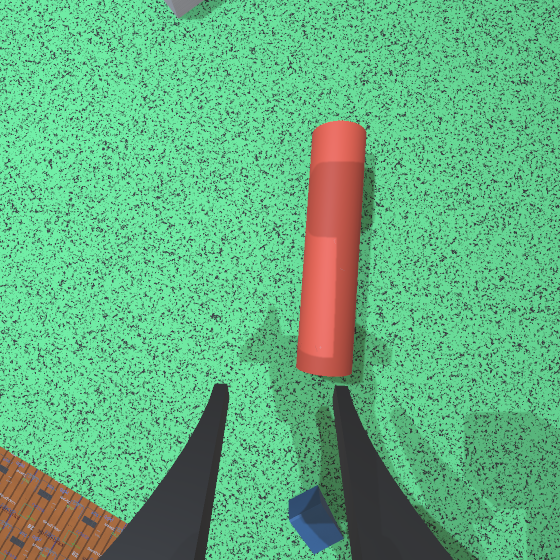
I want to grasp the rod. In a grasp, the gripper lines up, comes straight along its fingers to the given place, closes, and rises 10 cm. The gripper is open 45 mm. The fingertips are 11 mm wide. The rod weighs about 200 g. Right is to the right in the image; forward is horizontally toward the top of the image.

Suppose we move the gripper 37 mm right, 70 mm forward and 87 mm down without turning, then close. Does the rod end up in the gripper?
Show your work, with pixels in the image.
Open fingertips: [300, 253] and [363, 254]
Their height above the table: 26 mm
Way in: clear.
The fingers overlap it by 23 mm from their tips.
Width at the pads: 39 mm
Once gripped, the pads press on it about 5° from head-on.
Weight: about 200 g
Center of mass: [331, 250]
The pads can hold that.
Answer: Yes
